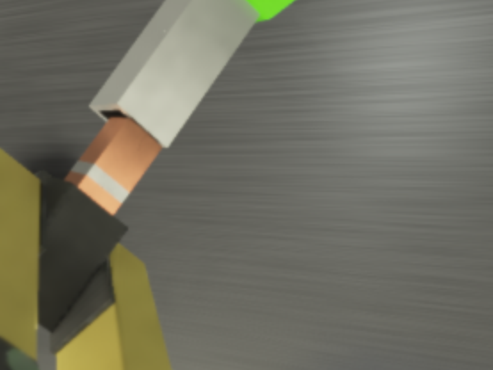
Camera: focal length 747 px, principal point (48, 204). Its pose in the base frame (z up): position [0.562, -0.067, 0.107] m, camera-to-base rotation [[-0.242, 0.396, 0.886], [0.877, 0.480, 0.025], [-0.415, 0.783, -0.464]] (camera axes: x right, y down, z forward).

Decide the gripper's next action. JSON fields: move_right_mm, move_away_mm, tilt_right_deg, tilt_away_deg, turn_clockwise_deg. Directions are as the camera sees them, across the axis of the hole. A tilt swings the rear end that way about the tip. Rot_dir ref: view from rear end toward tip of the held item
{"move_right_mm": -1.9, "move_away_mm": 2.2, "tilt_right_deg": 1, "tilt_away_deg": -3, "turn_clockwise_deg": 1}
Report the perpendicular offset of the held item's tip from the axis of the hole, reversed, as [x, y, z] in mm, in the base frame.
[2.1, -1.8, -1.0]
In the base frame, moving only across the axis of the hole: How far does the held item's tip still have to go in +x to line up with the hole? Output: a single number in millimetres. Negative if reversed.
2.1
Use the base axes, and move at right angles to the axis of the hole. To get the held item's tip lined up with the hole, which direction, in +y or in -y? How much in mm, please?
1.8 mm -y
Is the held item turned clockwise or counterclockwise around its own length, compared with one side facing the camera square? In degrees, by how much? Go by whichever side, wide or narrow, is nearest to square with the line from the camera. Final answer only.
20.4° clockwise
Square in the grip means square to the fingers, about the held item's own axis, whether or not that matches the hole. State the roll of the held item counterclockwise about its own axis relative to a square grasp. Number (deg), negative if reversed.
0.0
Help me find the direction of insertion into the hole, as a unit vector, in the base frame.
[-0.34, 0.12, -0.93]
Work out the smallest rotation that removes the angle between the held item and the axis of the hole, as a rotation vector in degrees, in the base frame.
[-1, -3, 0]
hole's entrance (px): (126, 126)
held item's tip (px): (136, 131)
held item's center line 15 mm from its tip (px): (84, 201)
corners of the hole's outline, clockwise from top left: (97, 110), (119, 109), (157, 142), (133, 142)
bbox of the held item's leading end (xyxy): [110, 116, 162, 146]
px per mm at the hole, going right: 5.7
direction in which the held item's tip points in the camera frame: [0.59, -0.80, 0.08]
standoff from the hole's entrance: 0.4 mm
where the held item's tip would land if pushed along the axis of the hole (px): (137, 129)
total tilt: 3.3°
